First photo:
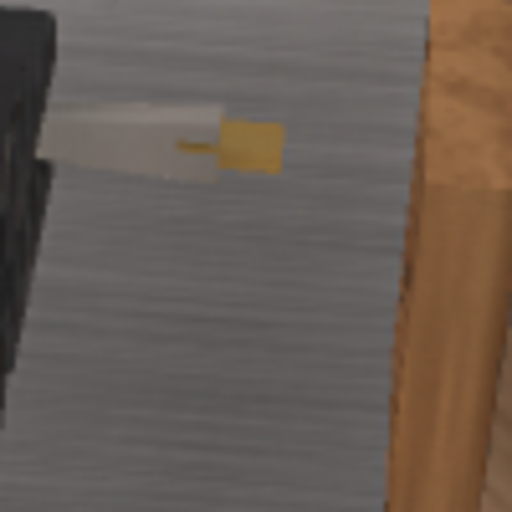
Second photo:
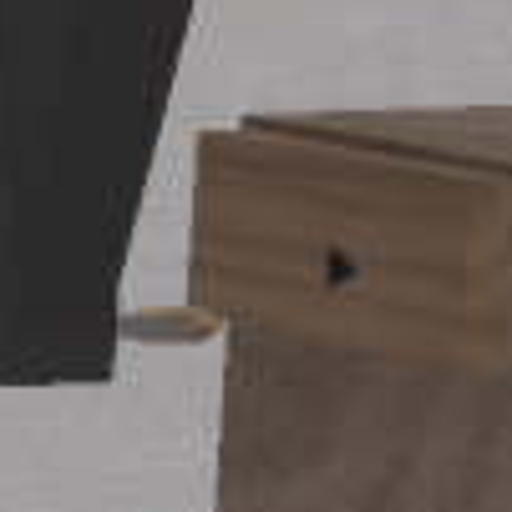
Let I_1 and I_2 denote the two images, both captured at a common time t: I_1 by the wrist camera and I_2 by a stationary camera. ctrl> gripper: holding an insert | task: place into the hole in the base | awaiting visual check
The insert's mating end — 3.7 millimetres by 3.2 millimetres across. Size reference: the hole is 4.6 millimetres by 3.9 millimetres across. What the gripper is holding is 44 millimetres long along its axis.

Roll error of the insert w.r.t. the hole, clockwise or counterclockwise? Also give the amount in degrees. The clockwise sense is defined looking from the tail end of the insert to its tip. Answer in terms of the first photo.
Hard to tell from this view: somewhere between 7° clockwise and 27° counterclockwise. I'd look again from closer, or from another side.
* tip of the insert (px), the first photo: (282, 151)
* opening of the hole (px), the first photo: (405, 279)
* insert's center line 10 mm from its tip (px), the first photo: (148, 139)
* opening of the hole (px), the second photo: (337, 268)
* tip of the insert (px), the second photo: (210, 324)
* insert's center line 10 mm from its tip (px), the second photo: (126, 326)
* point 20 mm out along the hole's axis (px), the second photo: (172, 276)
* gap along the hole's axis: 10 mm
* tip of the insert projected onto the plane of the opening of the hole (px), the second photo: (290, 320)
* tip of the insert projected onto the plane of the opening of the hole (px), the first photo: (414, 162)
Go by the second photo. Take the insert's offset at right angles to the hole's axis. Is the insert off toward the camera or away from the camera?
away from the camera
